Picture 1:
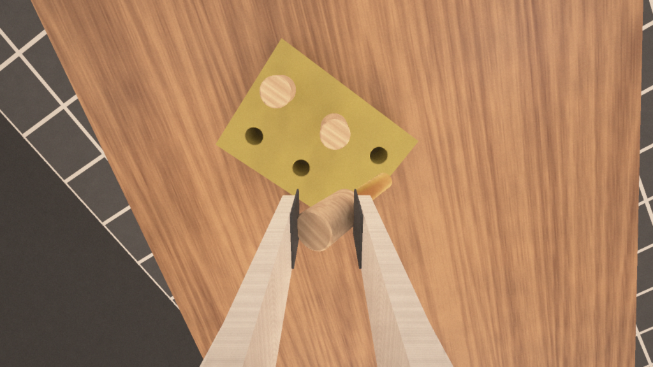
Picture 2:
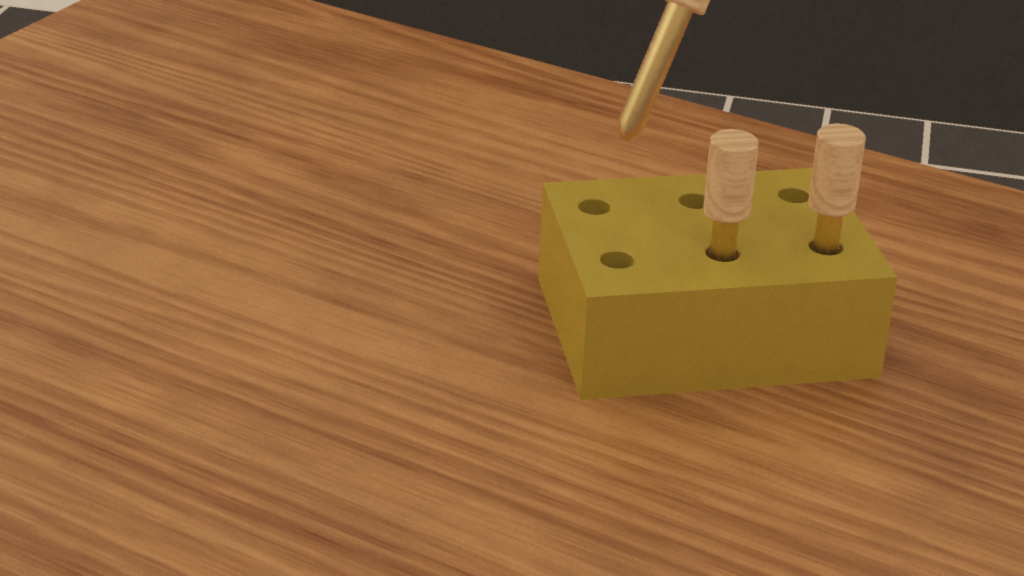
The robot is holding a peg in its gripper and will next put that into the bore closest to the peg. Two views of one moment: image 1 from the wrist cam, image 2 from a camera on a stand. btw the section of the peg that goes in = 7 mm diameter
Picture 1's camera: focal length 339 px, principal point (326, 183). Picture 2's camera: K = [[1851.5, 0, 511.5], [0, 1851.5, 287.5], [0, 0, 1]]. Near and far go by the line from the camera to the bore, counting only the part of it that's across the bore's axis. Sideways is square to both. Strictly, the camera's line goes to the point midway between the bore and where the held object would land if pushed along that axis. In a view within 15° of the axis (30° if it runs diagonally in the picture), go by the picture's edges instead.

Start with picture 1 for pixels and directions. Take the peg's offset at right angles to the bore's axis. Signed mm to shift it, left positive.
-1.8 mm

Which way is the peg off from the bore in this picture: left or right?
left

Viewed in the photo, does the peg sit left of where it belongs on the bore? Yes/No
Yes

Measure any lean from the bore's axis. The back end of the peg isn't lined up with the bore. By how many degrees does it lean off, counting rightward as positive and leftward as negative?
-26°

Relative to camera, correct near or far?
Near
